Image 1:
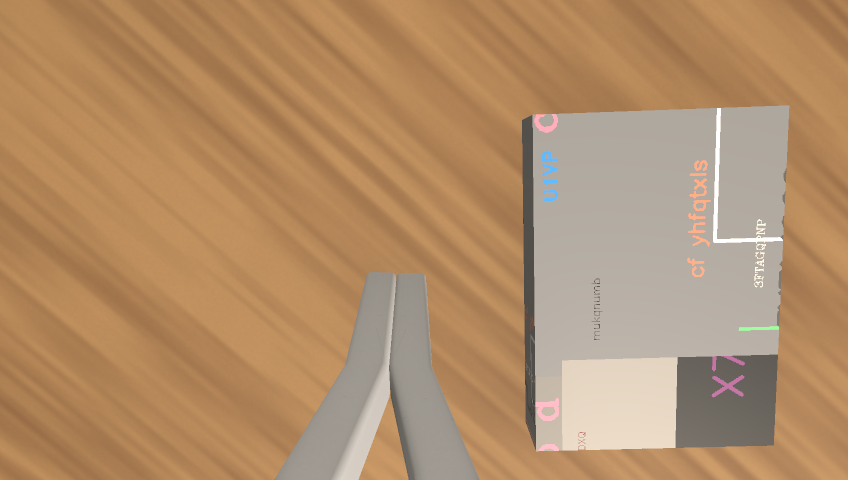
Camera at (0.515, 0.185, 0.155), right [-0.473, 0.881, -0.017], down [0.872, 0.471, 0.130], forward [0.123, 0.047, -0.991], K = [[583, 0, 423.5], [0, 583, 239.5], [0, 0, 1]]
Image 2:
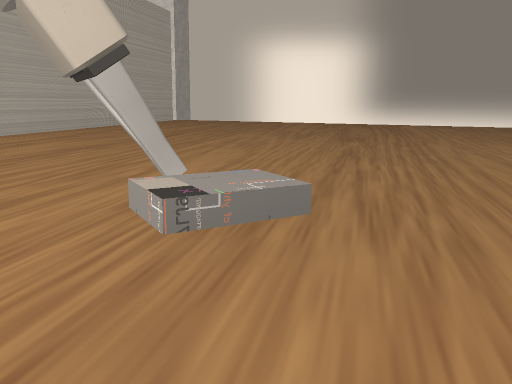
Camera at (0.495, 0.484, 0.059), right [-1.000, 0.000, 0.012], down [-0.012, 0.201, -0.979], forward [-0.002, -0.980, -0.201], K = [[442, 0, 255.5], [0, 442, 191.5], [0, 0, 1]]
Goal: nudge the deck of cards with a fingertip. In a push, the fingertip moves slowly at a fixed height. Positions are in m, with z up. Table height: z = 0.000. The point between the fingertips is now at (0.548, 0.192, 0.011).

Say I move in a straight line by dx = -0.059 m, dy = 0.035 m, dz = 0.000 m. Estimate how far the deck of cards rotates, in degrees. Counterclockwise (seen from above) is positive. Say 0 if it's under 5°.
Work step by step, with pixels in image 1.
The push goes from (396, 292) to (637, 150).
In image 1, it goes mostly right.
The center of mass is at (644, 278). Projected to the push's height, it's at (648, 281).
The push's line passes above the center of mass.
Pushing right, above the center of mass, turns it clockwise.
Answer: -35
